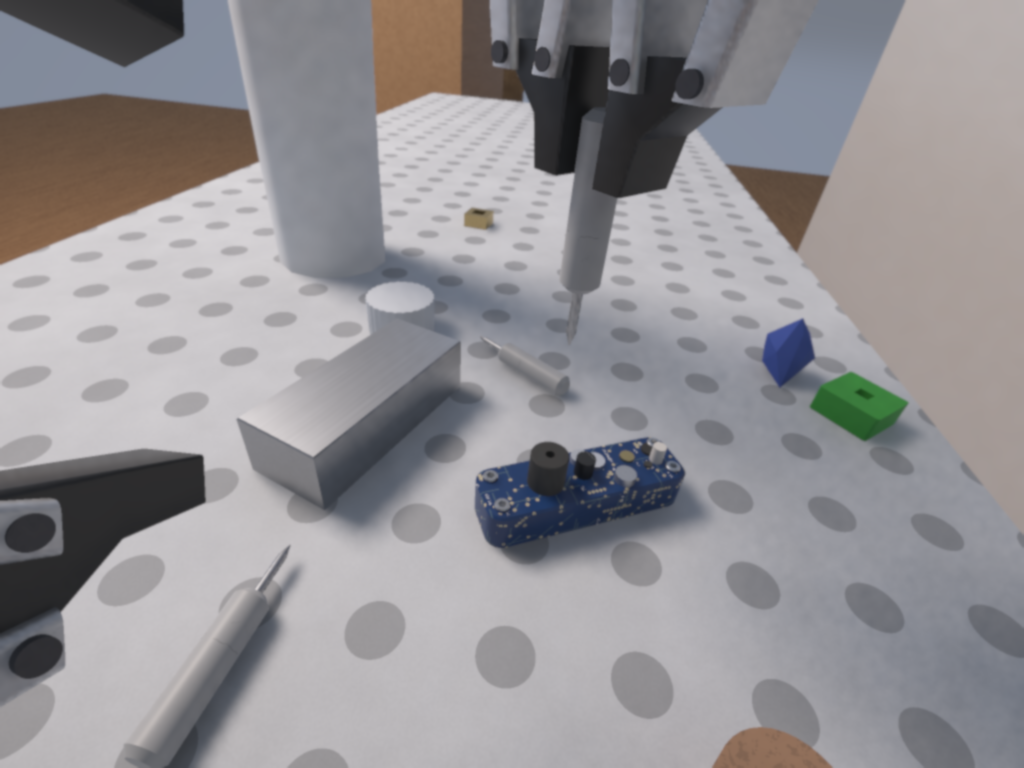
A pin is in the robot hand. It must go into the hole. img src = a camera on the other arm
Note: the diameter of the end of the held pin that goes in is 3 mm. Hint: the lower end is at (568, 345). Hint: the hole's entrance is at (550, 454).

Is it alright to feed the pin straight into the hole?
Yes. It's lined up and straight, so slide it straight in.
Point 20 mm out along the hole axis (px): (557, 409)
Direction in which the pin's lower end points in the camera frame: [-0.08, 0.80, 0.59]
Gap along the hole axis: 44.8 mm
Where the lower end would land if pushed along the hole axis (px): (550, 454)
